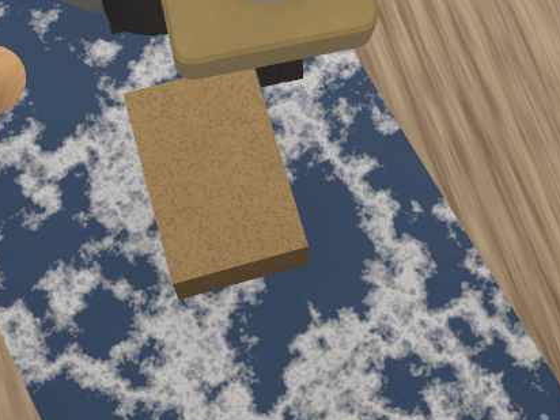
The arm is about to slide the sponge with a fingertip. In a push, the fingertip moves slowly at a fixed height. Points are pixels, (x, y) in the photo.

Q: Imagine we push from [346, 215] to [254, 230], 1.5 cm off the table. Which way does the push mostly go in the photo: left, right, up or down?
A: left

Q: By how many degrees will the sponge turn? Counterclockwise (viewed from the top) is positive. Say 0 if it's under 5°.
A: -20
